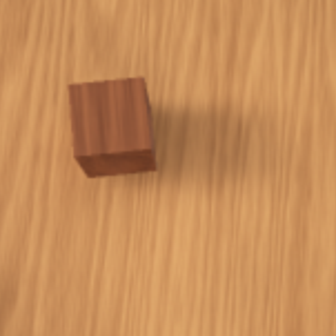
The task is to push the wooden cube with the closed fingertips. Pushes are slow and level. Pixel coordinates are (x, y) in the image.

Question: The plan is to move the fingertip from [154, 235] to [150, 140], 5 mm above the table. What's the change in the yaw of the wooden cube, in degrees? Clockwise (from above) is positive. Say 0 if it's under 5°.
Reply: -48
